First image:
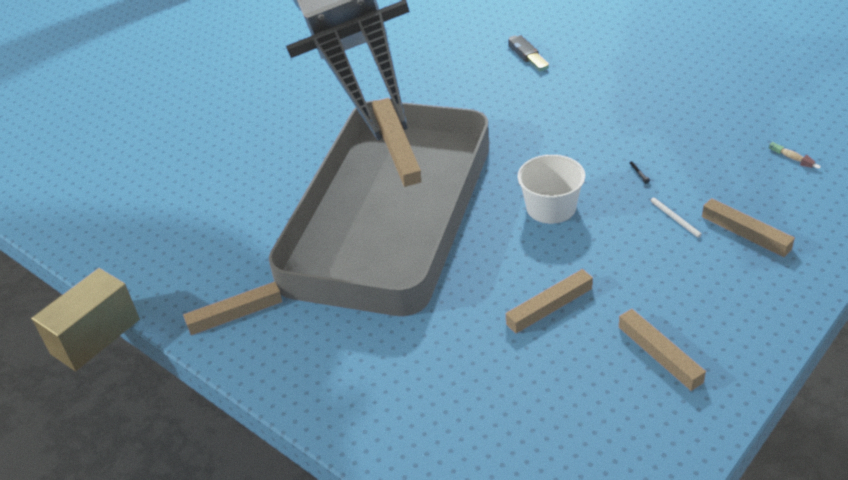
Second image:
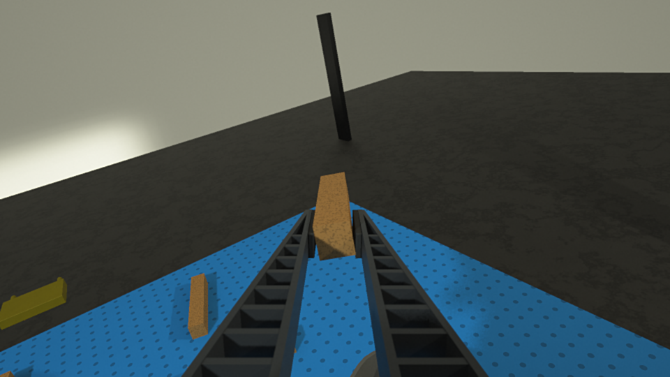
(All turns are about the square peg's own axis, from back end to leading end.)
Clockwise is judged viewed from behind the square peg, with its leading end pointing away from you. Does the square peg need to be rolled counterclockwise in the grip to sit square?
No

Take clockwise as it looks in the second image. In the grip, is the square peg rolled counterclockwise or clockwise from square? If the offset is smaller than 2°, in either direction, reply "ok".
Counterclockwise

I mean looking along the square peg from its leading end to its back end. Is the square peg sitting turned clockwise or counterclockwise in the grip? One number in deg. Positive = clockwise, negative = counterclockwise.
10

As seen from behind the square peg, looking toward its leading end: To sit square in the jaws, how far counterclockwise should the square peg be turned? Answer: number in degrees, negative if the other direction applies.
-10
